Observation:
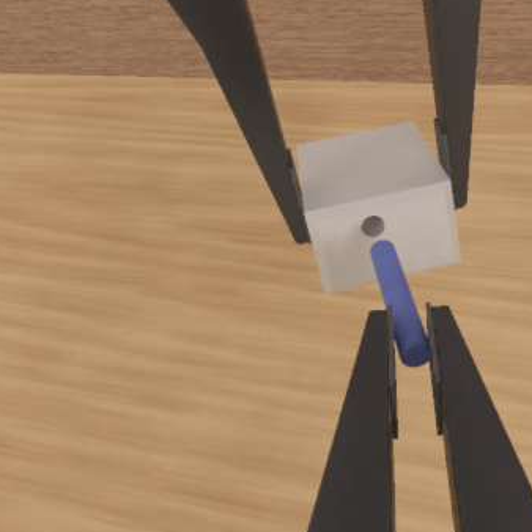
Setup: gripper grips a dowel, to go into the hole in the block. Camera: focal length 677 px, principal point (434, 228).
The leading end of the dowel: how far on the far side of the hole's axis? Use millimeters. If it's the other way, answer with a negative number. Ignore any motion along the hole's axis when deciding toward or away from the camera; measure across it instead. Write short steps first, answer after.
Leading end at (382, 250), hole at (373, 226)
Gap along the axis ≈ 16.2 mm
Pushed straight in, it lands at (372, 219)
Its miss has a component of 6.7 px nearer to the camera
Scale that way ≈ 3.59 px/mm
Offset = 6.7 / 3.59 = 1.9 mm
=> -1.9
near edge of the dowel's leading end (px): (379, 241)
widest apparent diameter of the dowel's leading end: 21 px
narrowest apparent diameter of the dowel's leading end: 18 px
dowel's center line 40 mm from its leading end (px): (416, 355)
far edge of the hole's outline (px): (376, 236)
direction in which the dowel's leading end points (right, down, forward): [-0.22, -0.44, 0.87]
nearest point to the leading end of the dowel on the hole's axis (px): (383, 257)
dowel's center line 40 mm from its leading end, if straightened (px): (416, 355)
